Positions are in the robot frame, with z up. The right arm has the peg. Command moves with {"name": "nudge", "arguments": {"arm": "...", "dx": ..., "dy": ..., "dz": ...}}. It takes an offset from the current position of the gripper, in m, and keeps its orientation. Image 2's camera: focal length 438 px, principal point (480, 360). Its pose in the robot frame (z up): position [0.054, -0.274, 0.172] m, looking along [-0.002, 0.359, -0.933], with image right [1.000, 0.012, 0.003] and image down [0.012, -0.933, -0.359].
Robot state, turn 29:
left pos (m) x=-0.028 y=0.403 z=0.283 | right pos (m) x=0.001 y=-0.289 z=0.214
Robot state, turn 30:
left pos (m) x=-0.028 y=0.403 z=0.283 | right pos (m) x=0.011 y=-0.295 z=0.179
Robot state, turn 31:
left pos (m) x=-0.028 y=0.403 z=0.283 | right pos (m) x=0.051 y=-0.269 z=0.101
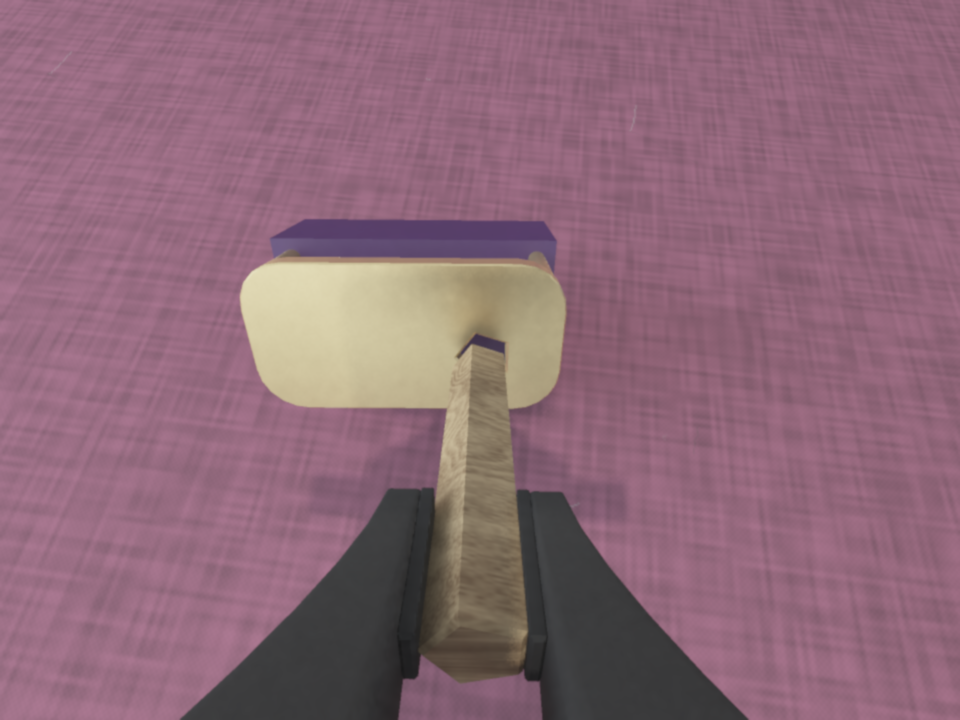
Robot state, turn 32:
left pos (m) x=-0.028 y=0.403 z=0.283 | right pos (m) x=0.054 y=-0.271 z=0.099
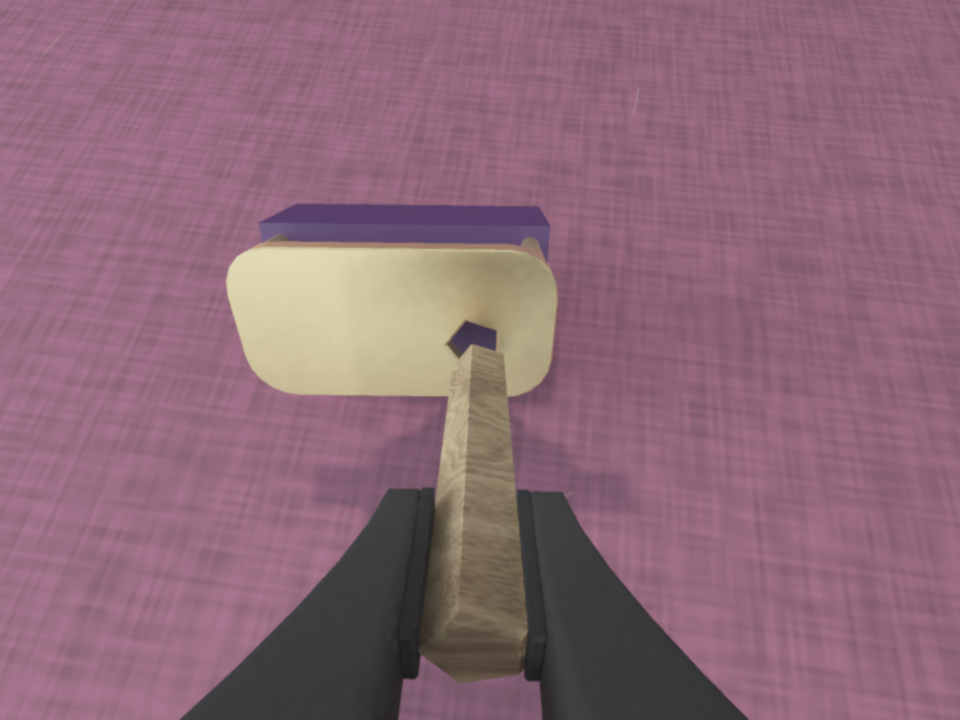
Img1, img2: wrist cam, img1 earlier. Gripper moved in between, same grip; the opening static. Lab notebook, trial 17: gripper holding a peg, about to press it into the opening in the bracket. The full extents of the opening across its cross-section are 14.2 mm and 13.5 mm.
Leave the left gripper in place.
{"name": "nudge", "arguments": {"arm": "left", "dx": 0.000, "dy": 0.000, "dz": 0.000}}
